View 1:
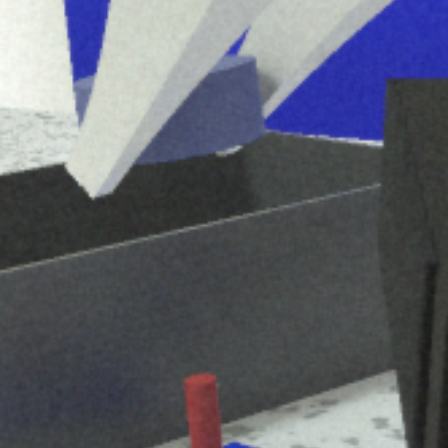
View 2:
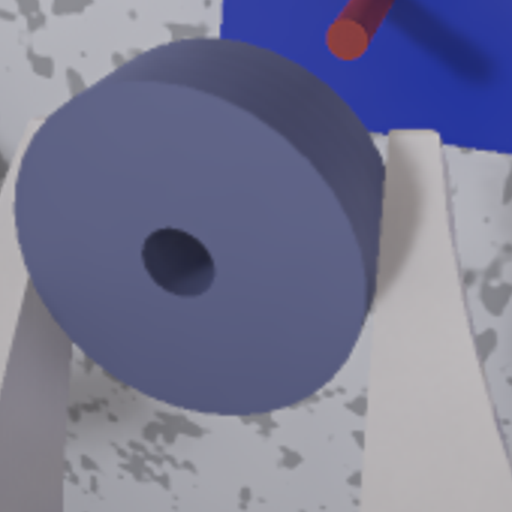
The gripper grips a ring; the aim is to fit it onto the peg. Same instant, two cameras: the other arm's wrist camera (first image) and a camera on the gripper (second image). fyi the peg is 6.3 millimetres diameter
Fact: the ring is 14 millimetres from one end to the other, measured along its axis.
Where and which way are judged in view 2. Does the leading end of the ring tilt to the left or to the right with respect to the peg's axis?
right
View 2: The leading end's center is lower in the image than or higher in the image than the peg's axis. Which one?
lower
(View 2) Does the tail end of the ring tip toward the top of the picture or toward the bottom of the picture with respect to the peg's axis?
up
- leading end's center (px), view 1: (175, 144)
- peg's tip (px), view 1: (200, 379)
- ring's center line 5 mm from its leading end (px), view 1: (171, 119)
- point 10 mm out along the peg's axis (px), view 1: (194, 330)
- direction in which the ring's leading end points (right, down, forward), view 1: [0.14, 0.98, 0.12]
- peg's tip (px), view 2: (346, 39)
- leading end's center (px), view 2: (230, 198)
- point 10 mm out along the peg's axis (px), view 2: (332, 61)
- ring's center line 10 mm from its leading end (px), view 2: (195, 241)
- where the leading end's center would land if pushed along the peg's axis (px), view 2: (329, 54)
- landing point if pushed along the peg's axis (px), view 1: (200, 385)
